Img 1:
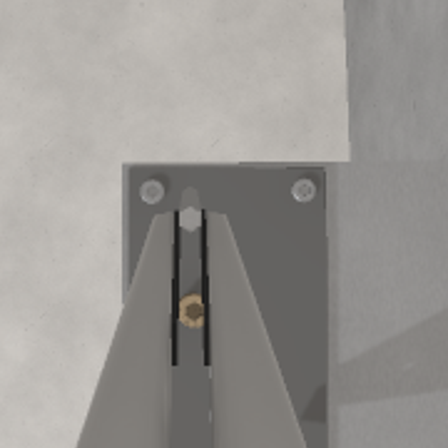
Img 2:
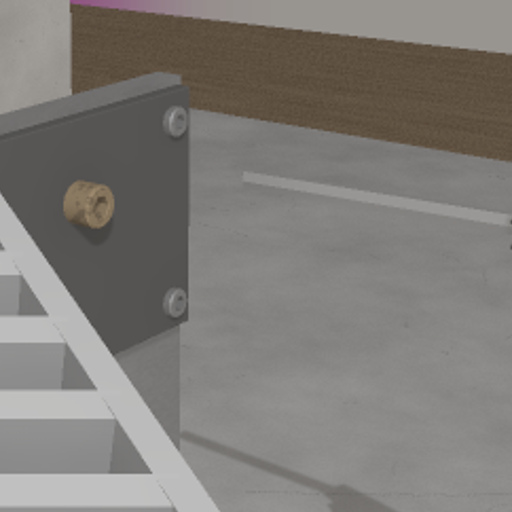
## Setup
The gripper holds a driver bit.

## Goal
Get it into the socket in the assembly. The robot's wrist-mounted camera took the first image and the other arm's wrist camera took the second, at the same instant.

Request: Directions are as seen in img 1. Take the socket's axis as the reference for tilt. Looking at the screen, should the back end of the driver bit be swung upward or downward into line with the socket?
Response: upward
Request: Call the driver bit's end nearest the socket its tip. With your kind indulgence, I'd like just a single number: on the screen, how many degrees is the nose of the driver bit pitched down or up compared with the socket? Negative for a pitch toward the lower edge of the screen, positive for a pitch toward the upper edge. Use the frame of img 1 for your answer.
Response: +6°
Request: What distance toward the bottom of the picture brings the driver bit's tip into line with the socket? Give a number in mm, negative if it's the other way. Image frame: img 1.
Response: 25.7
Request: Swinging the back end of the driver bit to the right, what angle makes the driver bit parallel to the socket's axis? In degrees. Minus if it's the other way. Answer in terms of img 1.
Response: 3
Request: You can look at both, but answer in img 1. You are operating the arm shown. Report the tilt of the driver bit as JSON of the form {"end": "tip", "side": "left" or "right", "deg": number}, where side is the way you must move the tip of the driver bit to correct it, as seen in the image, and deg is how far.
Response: {"end": "tip", "side": "left", "deg": 3}
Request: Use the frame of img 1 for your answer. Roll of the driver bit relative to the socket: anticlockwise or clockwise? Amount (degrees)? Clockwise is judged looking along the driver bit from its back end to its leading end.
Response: Hard to tell from this view: somewhere between 18° clockwise and 17° anticlockwise. I'd look again from closer, or from another side.
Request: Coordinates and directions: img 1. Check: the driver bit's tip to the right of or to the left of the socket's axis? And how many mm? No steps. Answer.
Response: 1.6 mm left
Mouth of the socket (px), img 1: (194, 311)
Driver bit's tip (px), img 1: (190, 194)
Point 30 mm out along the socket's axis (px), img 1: (204, 325)
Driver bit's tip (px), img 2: (246, 178)
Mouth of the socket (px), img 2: (101, 207)
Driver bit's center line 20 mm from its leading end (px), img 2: (342, 194)
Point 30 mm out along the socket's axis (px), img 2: (251, 242)
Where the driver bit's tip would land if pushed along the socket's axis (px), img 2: (191, 167)
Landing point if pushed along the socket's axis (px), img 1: (187, 196)
